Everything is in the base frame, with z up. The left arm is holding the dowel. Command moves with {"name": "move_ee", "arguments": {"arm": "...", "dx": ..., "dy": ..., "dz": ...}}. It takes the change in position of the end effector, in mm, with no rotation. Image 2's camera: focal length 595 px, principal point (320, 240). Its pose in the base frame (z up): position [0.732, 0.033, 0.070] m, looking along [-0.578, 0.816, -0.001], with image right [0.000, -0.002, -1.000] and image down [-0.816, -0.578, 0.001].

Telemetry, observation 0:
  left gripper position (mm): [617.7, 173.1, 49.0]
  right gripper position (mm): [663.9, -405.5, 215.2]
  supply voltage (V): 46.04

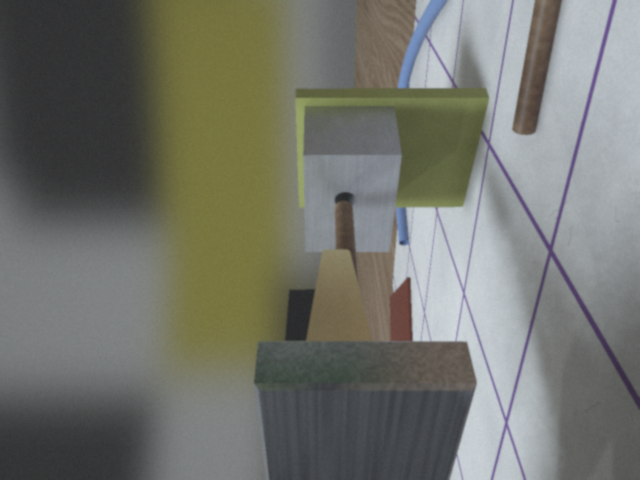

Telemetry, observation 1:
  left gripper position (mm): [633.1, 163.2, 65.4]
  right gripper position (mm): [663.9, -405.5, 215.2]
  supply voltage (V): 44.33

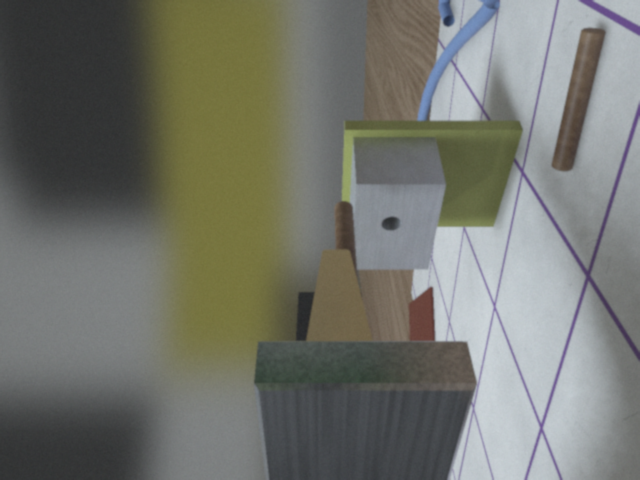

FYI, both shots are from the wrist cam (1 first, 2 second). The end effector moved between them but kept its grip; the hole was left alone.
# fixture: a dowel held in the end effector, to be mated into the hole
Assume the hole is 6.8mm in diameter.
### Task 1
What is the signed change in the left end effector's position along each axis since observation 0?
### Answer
[15.4, -9.9, 16.4]

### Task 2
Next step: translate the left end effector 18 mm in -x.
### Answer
{"name": "move_ee", "arguments": {"arm": "left", "dx": -18.0, "dy": 0.0, "dz": 0.0}}
